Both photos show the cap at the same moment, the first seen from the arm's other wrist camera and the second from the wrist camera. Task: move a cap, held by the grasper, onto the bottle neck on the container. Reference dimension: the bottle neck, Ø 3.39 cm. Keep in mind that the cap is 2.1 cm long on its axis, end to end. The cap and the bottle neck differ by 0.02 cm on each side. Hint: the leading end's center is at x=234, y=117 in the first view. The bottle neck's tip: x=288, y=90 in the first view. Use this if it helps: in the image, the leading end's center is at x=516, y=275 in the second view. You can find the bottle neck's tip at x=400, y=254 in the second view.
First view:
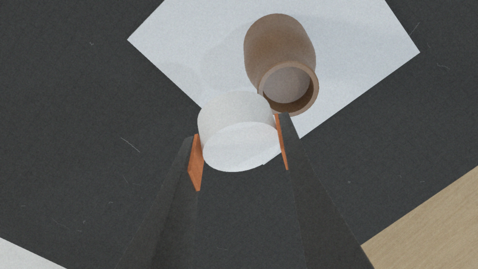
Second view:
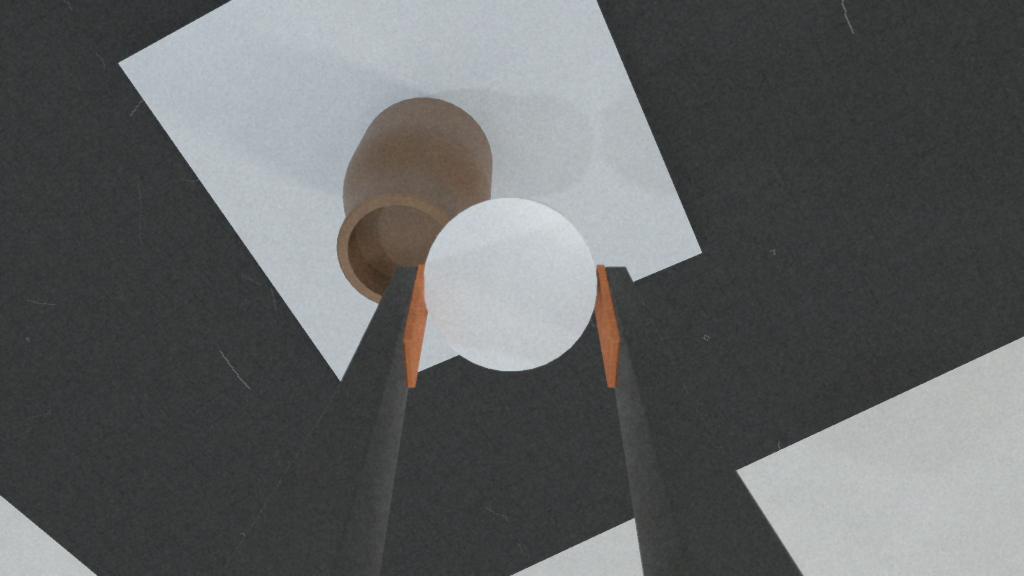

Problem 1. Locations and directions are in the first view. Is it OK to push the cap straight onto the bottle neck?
No. Swing the cap's tail end 8 degrees left and 20 degrees toward the camera, pivoting on its leading end. Move the cap 30.4 mm right and 4.4 mm toward the camera. Then push it straight on.
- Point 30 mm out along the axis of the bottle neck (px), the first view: x=295, y=117
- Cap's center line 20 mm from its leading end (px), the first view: x=241, y=147
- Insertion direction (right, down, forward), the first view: [-0.01, -0.52, 0.85]
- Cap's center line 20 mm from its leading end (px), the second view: x=509, y=285
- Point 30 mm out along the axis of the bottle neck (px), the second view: x=384, y=309
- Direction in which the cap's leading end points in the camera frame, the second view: [0.09, -0.11, 0.99]
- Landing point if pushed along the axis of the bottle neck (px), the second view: x=516, y=252
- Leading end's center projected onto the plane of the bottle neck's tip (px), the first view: x=234, y=105
